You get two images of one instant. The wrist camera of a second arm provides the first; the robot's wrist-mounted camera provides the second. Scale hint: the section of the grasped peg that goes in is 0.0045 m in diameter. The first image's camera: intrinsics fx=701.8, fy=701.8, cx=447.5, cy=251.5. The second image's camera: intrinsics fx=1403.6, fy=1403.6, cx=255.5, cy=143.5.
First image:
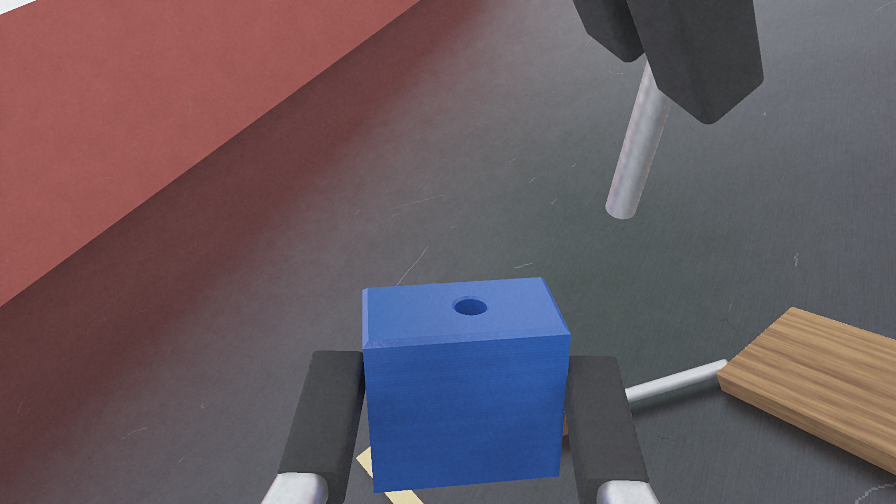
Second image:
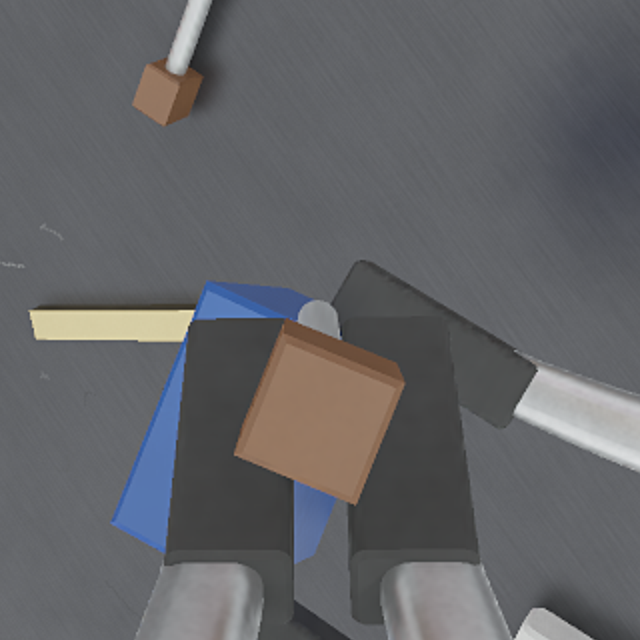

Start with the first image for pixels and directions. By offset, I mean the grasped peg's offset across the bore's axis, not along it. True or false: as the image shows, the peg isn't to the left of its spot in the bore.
True

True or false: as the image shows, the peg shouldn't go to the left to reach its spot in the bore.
False

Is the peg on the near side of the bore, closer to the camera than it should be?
Yes

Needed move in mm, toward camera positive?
-9.2 mm

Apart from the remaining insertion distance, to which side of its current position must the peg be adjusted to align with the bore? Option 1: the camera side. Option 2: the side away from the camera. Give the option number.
2

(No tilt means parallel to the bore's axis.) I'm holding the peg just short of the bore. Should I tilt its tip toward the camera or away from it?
Toward the camera.

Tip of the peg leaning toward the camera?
No

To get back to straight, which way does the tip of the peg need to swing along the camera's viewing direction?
Toward the camera

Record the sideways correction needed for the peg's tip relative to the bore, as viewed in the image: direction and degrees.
Right, 6°
